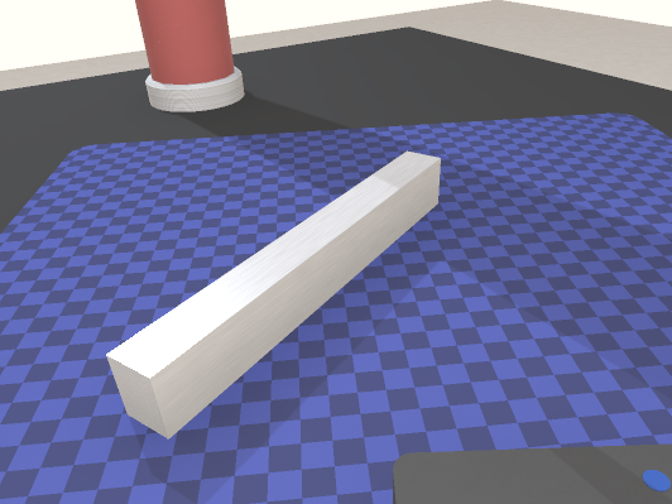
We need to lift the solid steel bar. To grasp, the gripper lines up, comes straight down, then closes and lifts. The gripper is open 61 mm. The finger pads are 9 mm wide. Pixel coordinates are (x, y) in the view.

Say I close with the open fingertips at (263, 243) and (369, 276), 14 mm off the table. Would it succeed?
Yes.
